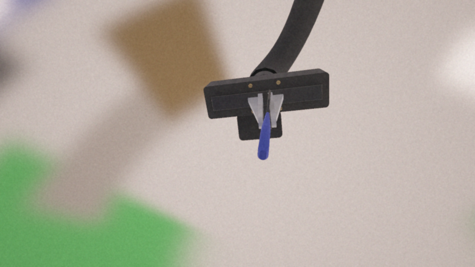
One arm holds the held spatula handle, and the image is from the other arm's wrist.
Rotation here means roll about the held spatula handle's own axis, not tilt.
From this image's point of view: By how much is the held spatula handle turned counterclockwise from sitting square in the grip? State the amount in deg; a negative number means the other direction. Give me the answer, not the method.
-10
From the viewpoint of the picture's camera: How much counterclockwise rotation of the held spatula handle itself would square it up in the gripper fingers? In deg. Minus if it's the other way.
10
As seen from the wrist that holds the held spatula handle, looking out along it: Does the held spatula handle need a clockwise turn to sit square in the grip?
yes
